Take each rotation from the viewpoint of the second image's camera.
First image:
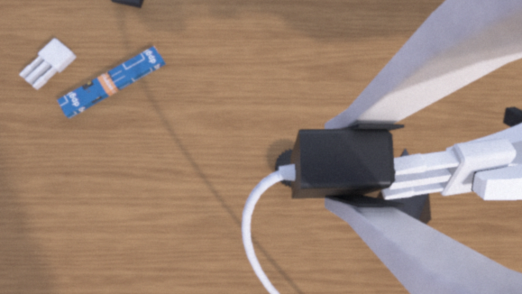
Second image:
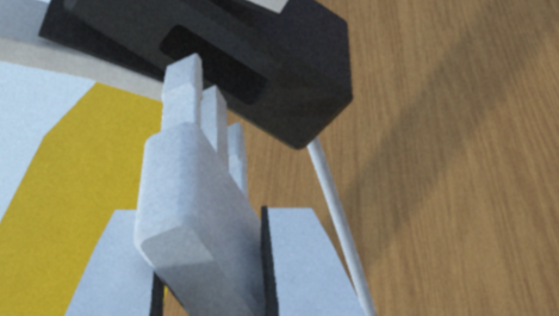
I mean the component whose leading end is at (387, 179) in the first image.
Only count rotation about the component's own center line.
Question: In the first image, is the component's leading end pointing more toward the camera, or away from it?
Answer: toward
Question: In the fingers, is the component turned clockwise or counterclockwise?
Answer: counterclockwise
